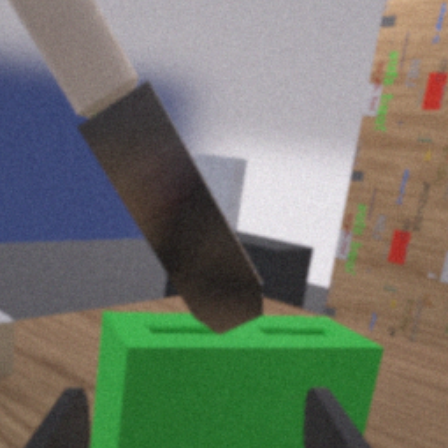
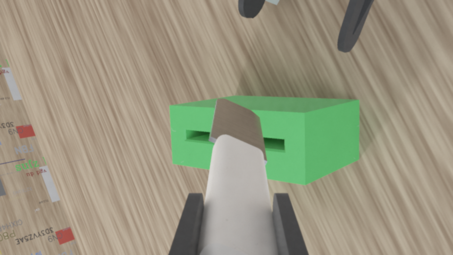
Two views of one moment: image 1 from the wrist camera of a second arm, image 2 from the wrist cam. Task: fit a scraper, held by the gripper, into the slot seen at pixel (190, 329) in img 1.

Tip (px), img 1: (241, 325)
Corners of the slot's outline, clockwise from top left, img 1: (148, 326), (223, 327), (230, 333), (153, 332)
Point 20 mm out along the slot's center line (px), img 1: (198, 266)
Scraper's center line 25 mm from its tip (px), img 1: (197, 248)
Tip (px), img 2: (237, 105)
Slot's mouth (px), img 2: (261, 142)
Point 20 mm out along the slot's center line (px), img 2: (236, 150)
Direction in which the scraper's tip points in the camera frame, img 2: [0.02, -0.28, 0.96]
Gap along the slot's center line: 8 mm
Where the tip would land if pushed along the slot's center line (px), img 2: (247, 103)
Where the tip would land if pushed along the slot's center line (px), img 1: (237, 351)

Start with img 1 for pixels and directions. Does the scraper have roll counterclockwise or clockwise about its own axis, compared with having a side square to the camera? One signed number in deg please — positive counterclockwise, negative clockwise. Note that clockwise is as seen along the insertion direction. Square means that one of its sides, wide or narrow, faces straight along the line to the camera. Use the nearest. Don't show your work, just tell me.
-14.4

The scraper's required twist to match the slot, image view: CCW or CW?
CCW

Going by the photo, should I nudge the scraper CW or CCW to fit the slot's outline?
Nudge it 29.0° CCW.

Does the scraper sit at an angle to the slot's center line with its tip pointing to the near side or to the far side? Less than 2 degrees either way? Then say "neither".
Far side

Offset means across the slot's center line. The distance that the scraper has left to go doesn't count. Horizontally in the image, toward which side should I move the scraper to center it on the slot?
The left.

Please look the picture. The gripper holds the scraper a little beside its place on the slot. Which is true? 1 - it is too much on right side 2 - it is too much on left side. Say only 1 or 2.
1

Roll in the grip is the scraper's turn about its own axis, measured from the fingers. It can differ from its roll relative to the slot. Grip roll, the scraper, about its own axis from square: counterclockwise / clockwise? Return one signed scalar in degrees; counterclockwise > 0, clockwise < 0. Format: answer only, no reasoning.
-24.9

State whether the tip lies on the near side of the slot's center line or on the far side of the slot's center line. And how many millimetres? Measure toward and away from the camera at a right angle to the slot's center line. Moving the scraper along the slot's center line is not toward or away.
14 mm to the near side

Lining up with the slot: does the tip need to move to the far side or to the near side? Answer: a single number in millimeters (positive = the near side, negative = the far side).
-14

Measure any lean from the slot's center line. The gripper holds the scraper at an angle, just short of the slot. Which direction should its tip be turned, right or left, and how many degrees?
Left, 36.4 degrees

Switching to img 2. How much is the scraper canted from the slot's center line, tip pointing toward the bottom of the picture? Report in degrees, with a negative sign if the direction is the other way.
-15.7

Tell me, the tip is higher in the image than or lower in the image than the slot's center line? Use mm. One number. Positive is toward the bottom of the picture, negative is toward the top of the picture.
-20

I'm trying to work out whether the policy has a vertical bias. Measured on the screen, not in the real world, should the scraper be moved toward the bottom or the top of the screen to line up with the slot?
Bottom
